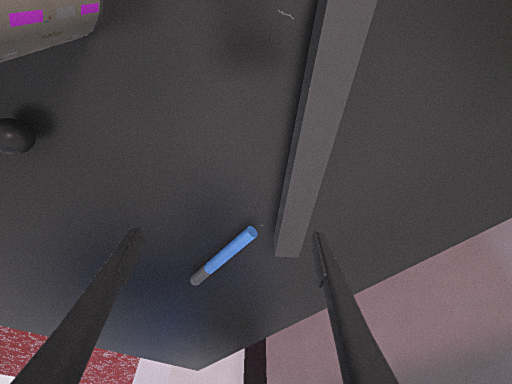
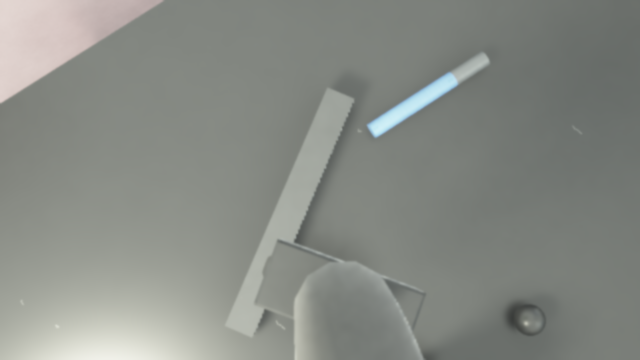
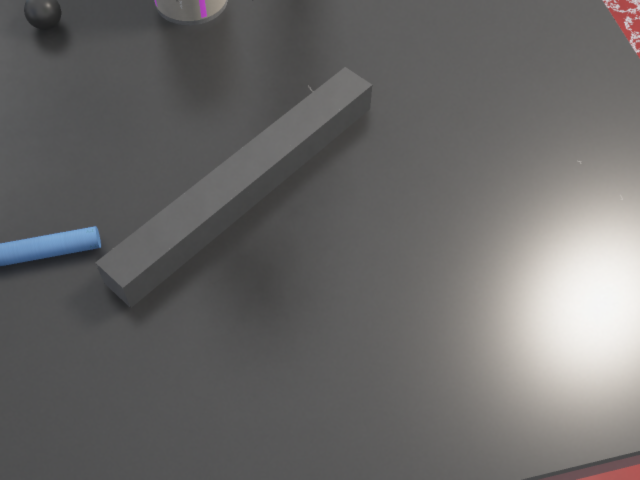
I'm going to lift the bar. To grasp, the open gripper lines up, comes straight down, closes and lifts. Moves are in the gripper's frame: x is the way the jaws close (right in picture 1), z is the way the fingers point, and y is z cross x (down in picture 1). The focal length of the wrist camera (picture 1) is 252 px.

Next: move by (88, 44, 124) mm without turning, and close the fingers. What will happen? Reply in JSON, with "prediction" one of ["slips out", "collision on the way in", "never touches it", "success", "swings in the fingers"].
{"prediction": "collision on the way in"}
